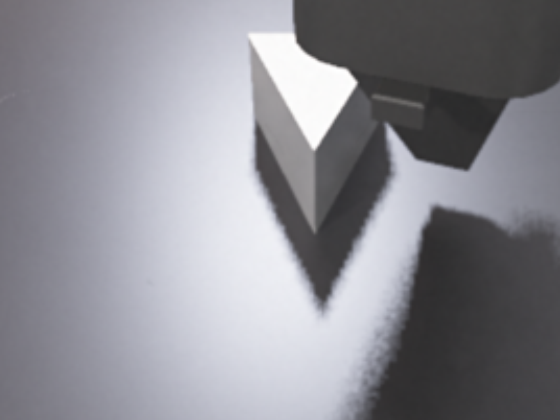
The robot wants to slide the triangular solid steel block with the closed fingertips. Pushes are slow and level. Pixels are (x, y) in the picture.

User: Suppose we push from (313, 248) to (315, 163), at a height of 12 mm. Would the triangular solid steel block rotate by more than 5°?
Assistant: No
